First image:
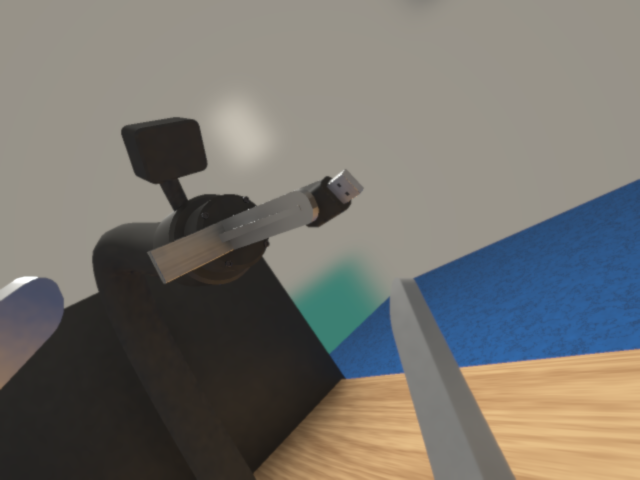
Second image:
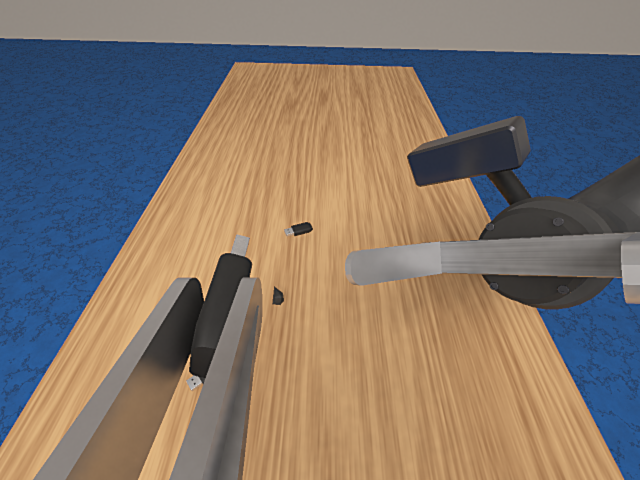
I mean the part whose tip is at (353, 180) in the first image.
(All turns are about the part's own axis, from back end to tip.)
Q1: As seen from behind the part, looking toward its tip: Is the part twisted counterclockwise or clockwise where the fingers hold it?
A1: Clockwise
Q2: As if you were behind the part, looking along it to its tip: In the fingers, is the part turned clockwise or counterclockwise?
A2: Clockwise
